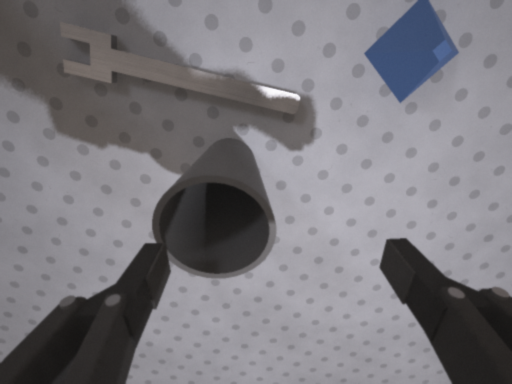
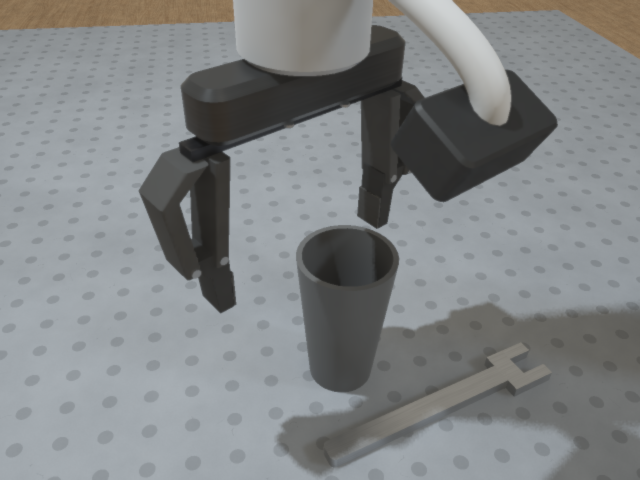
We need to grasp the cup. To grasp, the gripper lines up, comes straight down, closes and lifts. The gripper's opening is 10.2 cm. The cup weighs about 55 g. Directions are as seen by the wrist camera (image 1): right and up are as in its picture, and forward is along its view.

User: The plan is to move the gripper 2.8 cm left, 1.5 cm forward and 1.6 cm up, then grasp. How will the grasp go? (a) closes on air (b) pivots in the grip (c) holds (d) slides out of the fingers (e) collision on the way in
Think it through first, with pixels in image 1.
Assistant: Open fingertips: (125, 220) and (317, 217)
Their height above the table: 9.3 cm
Way in: clear.
The fingers overlap it by 1.0 cm from their tips.
Width at the pads: 6.1 cm
Once gripped, the pads press on it head-on.
Weight: about 55 g
Center of mass: (224, 188), 0.3 cm horizontally from the middle of where it's gripped
The pads can hold that.
Answer: c

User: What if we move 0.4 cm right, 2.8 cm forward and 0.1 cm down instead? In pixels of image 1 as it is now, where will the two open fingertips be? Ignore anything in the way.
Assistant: (192, 246) and (366, 242)

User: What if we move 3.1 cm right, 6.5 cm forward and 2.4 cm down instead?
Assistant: (241, 268) and (381, 265)

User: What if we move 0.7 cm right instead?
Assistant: (183, 257) and (396, 253)

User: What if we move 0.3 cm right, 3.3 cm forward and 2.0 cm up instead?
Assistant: (192, 209) and (361, 206)
